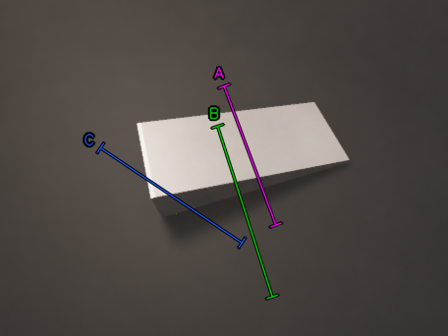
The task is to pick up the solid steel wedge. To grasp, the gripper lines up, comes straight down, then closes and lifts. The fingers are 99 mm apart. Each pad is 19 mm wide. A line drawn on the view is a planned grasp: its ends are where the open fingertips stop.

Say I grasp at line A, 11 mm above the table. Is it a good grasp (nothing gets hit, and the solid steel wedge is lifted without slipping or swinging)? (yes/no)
yes
